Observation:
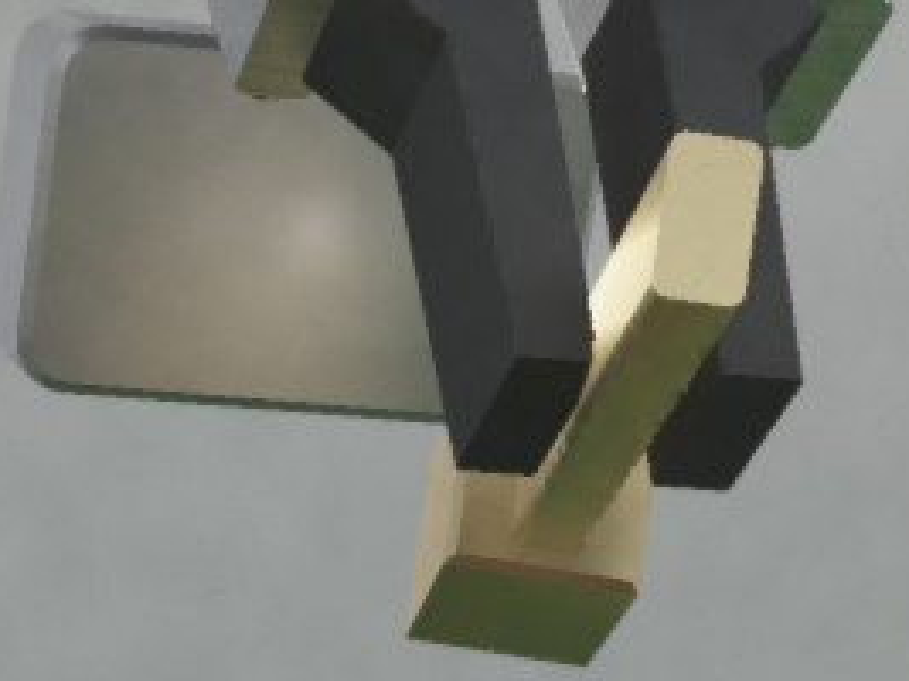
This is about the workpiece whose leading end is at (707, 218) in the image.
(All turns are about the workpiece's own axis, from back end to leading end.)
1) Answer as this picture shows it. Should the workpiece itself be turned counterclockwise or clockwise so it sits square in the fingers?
counterclockwise
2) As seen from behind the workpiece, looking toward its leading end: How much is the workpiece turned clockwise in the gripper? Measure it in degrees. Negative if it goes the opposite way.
-9
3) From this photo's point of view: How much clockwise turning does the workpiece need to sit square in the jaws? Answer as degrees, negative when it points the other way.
-9
